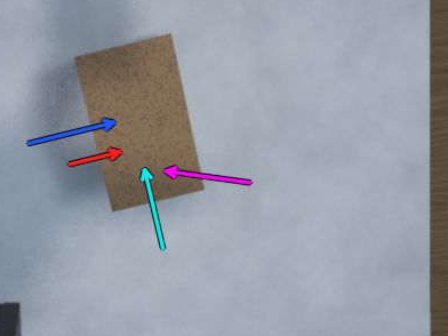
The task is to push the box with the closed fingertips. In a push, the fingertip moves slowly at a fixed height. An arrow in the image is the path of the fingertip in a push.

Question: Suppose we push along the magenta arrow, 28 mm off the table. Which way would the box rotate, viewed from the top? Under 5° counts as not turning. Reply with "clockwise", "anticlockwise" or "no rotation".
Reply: clockwise
